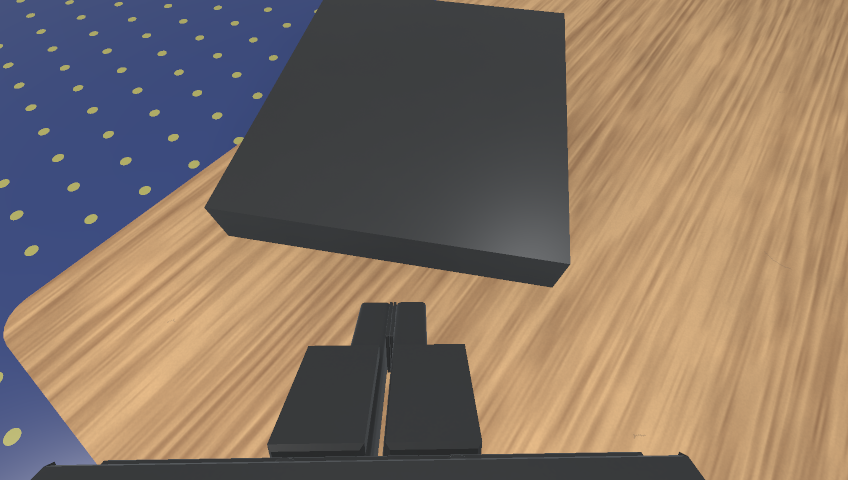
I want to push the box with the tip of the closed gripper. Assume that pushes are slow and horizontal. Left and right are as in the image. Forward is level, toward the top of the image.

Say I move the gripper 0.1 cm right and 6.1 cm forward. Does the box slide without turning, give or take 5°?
Yes.
